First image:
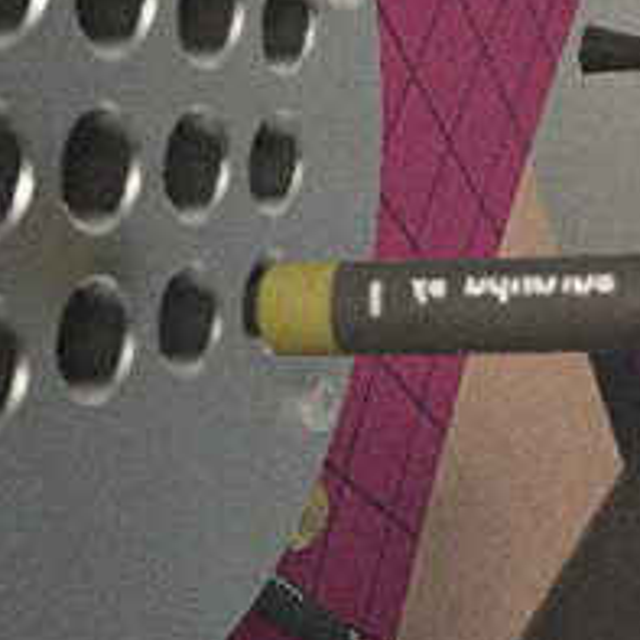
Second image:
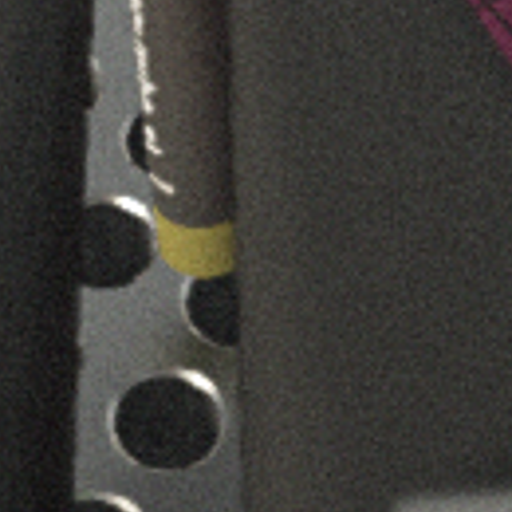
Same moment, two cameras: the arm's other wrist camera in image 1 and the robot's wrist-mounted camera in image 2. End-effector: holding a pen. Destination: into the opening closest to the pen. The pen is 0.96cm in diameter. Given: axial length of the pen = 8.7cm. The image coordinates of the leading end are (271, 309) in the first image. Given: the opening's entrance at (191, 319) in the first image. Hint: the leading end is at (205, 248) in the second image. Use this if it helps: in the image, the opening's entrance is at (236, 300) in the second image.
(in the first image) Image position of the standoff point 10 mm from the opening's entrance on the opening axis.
(264, 333)

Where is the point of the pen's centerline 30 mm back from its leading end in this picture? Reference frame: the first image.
(544, 304)

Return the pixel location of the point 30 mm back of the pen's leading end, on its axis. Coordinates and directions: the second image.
(185, 37)

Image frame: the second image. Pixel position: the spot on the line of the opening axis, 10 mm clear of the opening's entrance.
(237, 257)

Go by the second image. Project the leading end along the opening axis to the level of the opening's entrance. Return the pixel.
(207, 298)

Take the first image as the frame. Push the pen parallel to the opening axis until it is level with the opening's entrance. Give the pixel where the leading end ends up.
(185, 293)

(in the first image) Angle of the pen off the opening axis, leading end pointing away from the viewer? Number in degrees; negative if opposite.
-7

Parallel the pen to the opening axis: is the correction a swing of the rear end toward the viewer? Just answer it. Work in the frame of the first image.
yes

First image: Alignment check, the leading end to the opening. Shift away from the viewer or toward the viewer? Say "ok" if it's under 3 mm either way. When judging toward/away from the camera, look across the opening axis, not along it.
ok

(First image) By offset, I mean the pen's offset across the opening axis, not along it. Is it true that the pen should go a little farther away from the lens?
Yes

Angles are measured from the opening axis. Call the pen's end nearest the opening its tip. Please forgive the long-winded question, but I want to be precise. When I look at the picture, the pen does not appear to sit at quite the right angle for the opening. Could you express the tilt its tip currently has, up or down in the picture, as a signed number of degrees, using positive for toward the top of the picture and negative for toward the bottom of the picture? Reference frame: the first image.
-9°

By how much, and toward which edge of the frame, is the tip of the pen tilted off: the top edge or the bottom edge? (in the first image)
9° toward the bottom edge

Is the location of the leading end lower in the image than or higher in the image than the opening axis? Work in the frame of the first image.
higher

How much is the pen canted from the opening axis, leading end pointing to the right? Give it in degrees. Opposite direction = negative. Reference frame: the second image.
3

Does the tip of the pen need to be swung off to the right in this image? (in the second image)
No.
